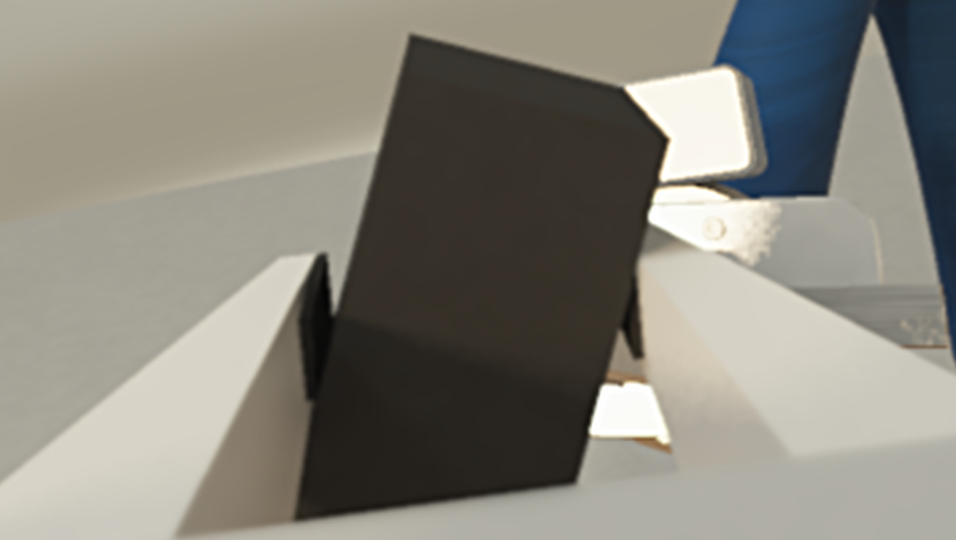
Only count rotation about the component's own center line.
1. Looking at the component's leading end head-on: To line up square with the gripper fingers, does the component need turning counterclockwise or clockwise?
clockwise

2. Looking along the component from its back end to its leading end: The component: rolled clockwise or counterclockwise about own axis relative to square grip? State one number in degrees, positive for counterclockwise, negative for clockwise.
-20.3

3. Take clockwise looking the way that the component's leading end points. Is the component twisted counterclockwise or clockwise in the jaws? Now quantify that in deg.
20.3 deg clockwise

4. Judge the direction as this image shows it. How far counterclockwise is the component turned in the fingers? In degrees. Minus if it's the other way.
-20.3
